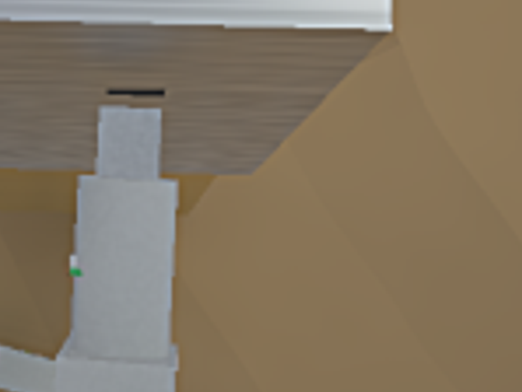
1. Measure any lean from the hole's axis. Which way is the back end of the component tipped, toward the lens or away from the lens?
Away from the lens
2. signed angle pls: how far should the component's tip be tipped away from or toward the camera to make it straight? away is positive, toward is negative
+15°
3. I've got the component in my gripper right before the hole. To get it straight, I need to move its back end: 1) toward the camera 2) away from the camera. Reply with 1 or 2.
1
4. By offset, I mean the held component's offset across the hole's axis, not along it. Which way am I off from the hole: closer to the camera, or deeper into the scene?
Closer to the camera.
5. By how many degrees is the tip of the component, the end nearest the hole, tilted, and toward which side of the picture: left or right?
2° to the right
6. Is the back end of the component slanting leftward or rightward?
It slants leftward.
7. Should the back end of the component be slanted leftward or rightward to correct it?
It should be slanted rightward.
